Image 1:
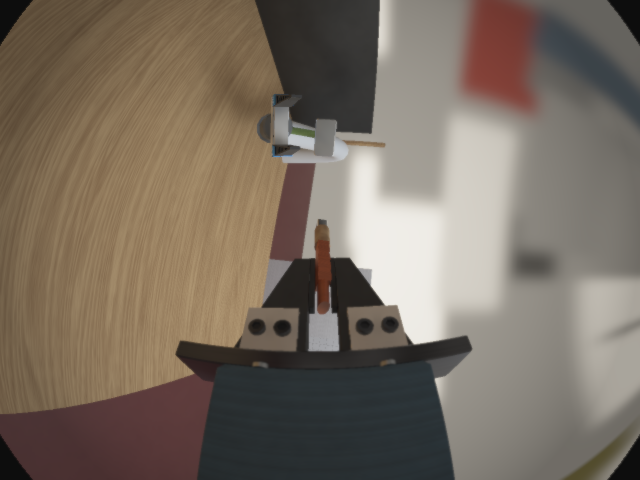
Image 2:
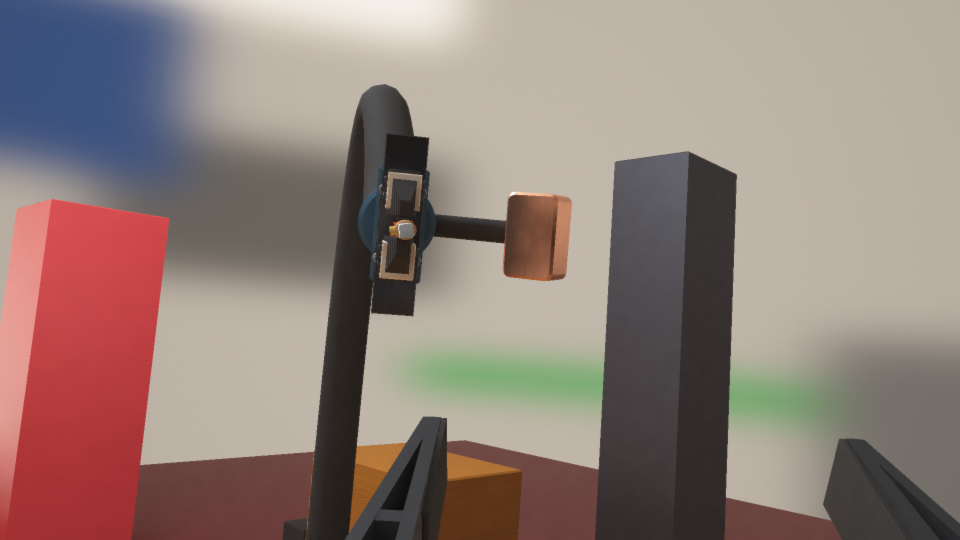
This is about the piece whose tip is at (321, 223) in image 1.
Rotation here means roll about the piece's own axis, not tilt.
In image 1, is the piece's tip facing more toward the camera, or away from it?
Away
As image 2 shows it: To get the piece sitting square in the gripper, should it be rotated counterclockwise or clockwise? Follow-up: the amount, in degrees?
12° clockwise
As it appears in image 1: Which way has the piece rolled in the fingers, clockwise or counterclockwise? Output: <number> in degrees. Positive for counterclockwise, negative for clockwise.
-12
